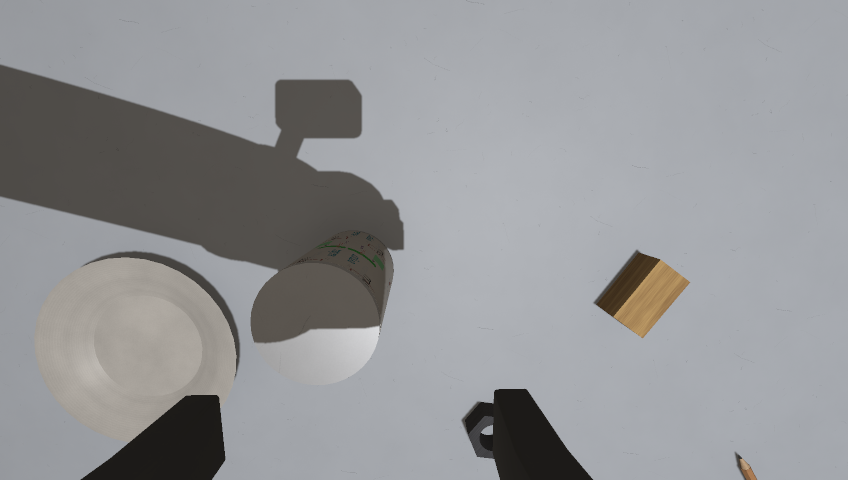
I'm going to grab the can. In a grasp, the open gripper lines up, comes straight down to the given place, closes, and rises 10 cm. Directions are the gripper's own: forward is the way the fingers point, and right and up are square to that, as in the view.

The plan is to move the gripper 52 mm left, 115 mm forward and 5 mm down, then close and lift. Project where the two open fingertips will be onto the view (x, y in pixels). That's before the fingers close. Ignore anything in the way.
(233, 307) and (363, 305)

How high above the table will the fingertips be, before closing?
99 mm

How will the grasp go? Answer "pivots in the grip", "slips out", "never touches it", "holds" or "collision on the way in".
collision on the way in
